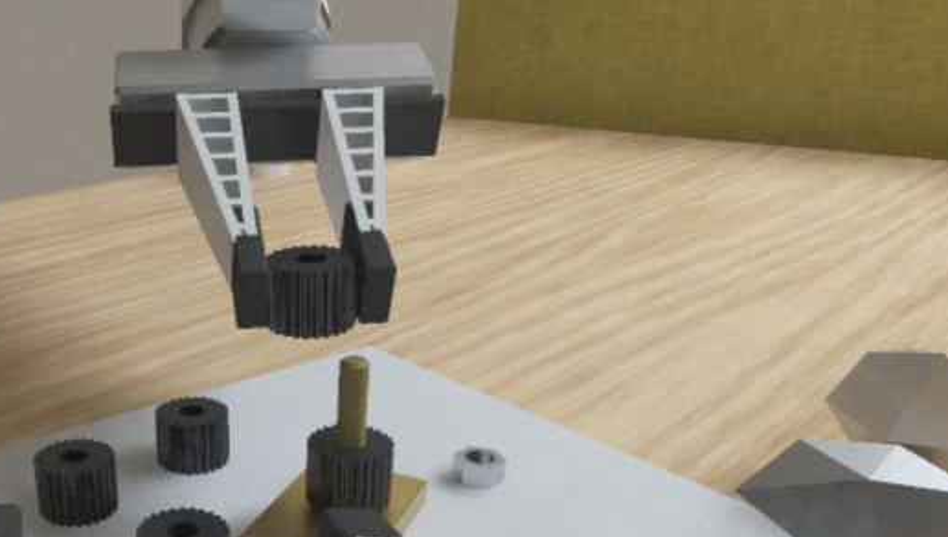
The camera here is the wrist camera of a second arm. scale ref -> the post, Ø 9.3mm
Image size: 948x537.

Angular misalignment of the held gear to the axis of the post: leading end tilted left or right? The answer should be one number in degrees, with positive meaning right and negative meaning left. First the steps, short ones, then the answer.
Leading end at (309, 322)
20 mm back along its center line: (310, 258)
If it were straight, that would be at (311, 258)
The difference has a component of 1.3 px left
At about 3.42 px/mm, that's 1.3 / 3.42 = 0.4 mm
Its tail end leans asin(0.4 / 20) = 1° that way, so its leading end points right
Answer: 1

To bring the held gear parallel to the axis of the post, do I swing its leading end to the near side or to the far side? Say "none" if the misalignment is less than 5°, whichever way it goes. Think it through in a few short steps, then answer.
If it were straight, the held gear would be seen about 71° from end-on
It's seen about 69° from end-on
Its tail end leans 71 - 69 = 2° to the near side, so its leading end points to the far side
Answer: none
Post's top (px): (354, 359)
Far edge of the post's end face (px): (354, 355)
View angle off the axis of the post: 69°
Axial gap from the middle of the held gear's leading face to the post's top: 10.6 mm
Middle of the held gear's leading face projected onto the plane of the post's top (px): (309, 355)
